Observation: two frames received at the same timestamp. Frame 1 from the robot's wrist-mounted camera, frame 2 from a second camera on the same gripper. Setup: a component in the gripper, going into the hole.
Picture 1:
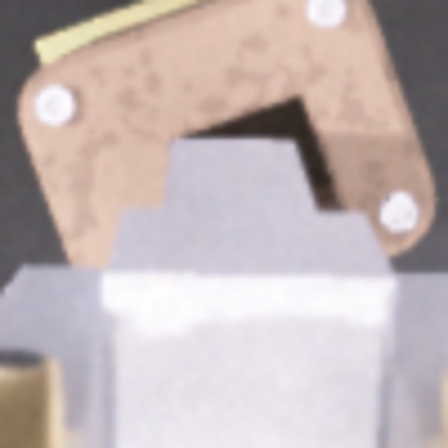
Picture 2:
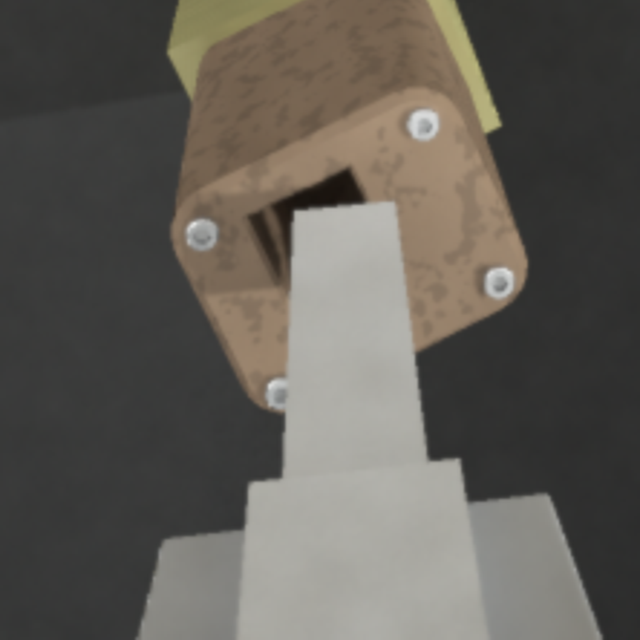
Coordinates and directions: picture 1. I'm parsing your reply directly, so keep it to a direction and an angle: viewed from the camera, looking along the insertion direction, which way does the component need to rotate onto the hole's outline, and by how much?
counterclockwise 21°

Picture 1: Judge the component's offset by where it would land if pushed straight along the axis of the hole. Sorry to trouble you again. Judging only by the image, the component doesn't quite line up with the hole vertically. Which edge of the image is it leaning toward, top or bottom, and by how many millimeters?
Bottom, 2 mm

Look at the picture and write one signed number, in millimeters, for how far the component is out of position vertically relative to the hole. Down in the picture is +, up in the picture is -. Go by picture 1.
+2 mm

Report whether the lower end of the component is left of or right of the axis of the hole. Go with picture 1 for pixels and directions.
left

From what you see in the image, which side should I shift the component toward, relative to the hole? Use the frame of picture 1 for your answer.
The right

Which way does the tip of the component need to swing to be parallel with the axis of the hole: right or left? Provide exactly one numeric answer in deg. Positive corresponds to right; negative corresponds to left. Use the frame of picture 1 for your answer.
+1

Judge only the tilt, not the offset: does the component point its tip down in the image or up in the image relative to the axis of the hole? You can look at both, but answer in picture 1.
up

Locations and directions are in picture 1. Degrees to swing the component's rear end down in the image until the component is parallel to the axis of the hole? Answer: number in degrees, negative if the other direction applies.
-2

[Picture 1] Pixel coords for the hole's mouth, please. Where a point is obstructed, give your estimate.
(261, 178)

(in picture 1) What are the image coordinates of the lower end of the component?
(231, 198)

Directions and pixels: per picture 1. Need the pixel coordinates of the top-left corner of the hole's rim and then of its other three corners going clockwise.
(176, 139), (301, 94), (345, 218), (220, 262)

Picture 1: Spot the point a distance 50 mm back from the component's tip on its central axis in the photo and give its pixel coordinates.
(238, 296)

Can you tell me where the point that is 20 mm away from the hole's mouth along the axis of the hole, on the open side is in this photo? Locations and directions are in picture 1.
(262, 201)

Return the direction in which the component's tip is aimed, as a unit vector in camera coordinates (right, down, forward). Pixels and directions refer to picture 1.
[0.02, -0.03, 1.00]

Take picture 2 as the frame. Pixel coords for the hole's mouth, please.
(322, 242)

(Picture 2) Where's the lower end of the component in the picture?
(348, 256)

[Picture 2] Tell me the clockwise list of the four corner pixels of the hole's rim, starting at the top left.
(247, 219), (349, 169), (395, 265), (295, 316)

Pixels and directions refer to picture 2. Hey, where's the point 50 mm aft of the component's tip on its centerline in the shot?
(358, 495)

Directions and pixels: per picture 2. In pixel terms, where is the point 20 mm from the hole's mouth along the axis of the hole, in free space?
(326, 322)

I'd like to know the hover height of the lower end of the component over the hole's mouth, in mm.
7 mm

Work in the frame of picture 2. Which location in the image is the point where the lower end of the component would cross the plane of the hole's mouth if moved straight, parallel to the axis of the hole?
(345, 230)

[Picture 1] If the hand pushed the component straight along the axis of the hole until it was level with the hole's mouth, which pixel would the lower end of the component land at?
(231, 190)

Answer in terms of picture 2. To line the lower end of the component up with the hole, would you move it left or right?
left

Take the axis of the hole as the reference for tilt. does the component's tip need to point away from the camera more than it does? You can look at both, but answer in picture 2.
no
